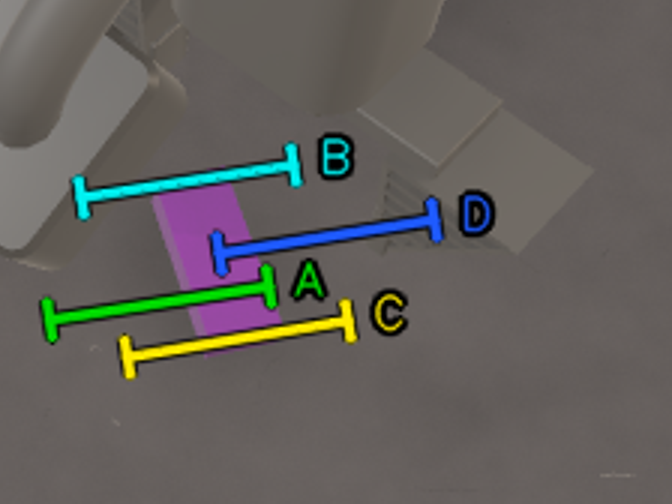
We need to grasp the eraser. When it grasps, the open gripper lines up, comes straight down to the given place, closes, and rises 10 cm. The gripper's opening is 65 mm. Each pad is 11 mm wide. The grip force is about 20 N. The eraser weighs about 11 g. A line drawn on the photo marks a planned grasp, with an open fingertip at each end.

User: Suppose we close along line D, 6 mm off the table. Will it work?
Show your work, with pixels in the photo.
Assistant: Open fingertips: (219, 253) and (434, 219)
Way in: a finger hits the eraser at (198, 229).
Answer: No.
